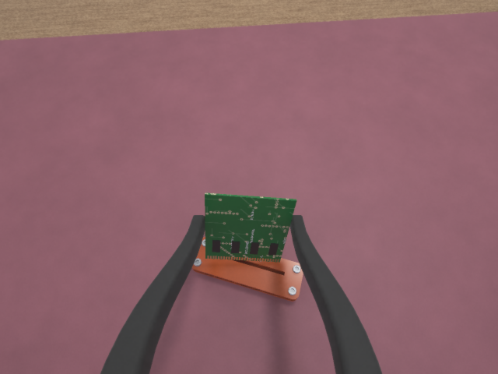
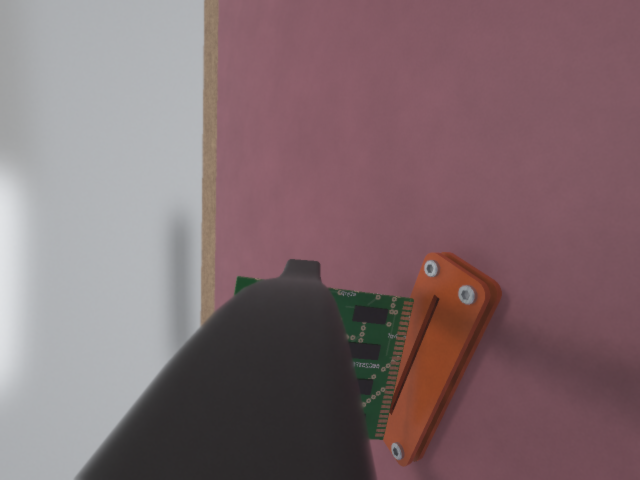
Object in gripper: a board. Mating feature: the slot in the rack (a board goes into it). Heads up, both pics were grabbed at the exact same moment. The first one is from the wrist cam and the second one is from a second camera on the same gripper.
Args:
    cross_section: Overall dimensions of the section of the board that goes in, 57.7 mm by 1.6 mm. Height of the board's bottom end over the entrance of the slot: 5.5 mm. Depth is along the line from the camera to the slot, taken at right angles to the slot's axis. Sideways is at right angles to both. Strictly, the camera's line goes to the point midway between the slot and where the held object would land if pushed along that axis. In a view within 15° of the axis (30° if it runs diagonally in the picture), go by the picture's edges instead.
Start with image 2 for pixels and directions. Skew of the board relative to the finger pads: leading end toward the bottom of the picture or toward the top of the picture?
down
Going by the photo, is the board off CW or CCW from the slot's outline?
It's off 16° CCW.
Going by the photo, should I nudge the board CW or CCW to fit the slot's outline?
Nudge it 16° CW.
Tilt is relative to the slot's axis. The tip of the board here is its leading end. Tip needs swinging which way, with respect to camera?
Away from the camera.
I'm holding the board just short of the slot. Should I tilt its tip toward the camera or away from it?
Away from the camera.
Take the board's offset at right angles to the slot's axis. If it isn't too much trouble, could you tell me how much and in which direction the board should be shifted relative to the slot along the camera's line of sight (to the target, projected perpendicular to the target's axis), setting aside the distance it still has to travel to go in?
3.0 mm toward the camera
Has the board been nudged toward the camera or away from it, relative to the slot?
Away from it
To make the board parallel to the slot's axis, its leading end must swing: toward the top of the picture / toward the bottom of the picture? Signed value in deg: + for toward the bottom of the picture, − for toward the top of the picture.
-15
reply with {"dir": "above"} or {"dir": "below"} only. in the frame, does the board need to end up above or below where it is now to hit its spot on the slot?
{"dir": "above"}
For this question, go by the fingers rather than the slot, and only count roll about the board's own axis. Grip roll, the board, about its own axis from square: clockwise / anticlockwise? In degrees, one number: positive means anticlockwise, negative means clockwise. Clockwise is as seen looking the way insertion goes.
1
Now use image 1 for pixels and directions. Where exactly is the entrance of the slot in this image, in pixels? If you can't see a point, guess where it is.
(248, 263)
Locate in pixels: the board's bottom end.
(243, 259)
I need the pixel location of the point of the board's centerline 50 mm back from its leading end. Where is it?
(249, 214)
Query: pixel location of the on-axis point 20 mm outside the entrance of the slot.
(247, 254)
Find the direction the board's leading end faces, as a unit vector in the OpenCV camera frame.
[-0.11, 0.77, 0.62]
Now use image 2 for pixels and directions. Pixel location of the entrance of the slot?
(411, 359)
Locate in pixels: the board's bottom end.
(397, 370)
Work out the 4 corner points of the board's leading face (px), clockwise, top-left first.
(412, 300), (414, 301), (384, 437), (382, 434)
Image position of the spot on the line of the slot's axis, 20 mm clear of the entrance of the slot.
(370, 369)
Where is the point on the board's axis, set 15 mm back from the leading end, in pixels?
(361, 367)
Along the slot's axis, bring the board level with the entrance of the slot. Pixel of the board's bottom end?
(408, 367)
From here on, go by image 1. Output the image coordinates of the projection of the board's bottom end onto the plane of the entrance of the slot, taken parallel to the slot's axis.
(243, 261)
